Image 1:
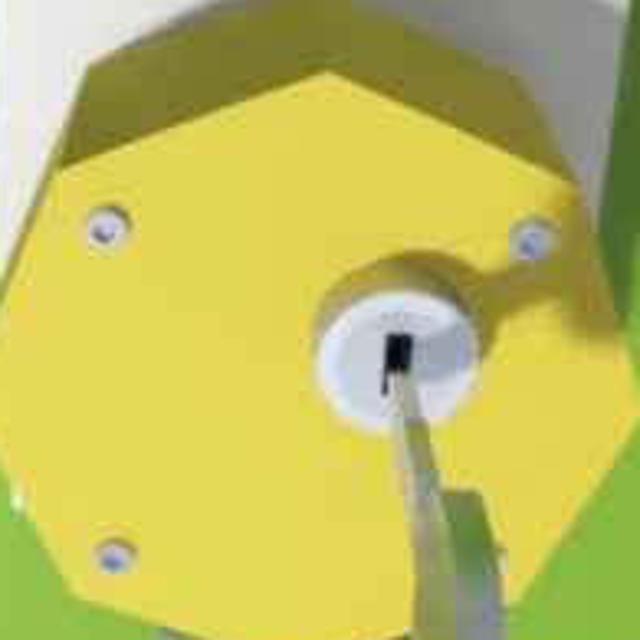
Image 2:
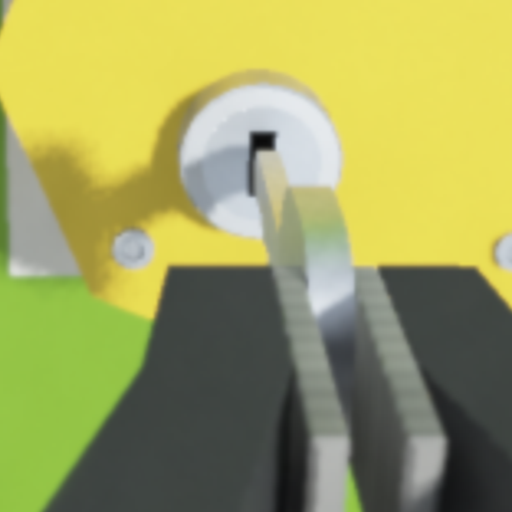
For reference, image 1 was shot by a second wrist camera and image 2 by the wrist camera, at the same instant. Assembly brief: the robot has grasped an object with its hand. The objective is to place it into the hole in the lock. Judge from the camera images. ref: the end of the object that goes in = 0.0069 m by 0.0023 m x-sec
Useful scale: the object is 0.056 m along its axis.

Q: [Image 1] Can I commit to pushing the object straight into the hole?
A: Yes. It's lined up and straight, so push it straight in.
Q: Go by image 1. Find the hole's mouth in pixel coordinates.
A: (397, 365)
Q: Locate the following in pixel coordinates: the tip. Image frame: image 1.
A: (400, 380)
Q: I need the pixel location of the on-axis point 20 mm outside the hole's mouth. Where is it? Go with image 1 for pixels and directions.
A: (417, 467)
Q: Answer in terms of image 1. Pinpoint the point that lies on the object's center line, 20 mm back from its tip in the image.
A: (420, 486)
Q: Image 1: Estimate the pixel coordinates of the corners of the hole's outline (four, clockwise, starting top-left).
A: (385, 332), (414, 333), (408, 396), (380, 395)
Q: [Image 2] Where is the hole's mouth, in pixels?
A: (262, 164)
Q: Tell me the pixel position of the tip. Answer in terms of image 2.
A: (264, 173)
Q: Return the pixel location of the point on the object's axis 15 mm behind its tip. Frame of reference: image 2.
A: (277, 221)
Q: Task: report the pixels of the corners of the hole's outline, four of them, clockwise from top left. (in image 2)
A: (249, 130), (276, 130), (274, 197), (247, 197)
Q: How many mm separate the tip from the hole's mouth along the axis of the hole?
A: 3 mm
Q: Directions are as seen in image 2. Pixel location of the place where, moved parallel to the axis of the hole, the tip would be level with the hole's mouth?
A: (262, 163)
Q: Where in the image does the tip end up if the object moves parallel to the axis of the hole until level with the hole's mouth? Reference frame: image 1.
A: (396, 365)
